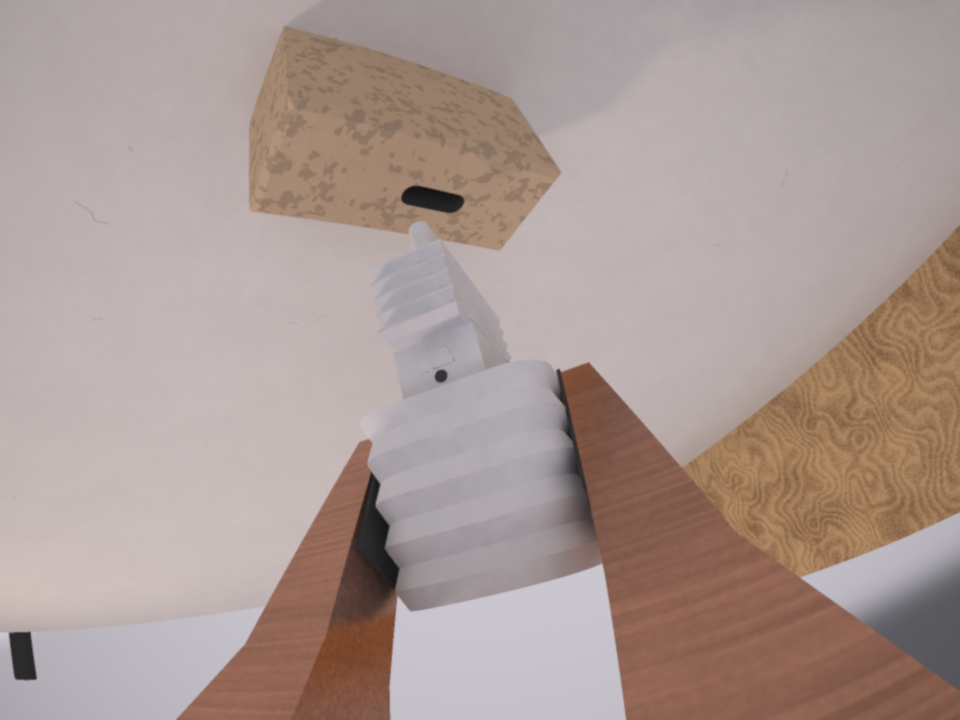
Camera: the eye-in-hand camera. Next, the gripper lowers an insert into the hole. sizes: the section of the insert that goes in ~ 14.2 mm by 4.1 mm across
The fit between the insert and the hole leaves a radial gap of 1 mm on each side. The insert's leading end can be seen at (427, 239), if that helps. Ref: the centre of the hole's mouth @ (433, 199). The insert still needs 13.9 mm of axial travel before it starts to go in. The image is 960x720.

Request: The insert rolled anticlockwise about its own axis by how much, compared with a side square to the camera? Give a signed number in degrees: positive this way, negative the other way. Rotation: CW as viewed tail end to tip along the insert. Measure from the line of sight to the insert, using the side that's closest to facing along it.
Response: 15

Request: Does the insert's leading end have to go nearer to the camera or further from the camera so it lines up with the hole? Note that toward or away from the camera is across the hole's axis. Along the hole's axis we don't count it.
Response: Further

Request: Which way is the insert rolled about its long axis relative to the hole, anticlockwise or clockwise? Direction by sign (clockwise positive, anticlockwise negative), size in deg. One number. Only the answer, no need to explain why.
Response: 38

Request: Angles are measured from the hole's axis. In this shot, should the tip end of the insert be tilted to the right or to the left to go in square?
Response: It should be tilted to the left.

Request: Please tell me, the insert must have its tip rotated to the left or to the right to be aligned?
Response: To the left.

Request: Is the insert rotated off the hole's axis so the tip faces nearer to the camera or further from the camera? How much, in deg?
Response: 5° nearer

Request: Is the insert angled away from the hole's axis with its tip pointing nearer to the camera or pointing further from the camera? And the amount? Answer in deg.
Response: 5° nearer

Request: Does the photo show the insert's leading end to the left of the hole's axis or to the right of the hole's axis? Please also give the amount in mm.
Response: 4.1 mm left

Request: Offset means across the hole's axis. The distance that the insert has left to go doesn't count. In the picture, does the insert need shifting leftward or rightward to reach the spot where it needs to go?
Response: It needs shifting rightward.
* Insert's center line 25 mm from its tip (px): (454, 343)
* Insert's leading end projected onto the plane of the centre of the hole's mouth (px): (413, 196)
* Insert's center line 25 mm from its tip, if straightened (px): (462, 335)
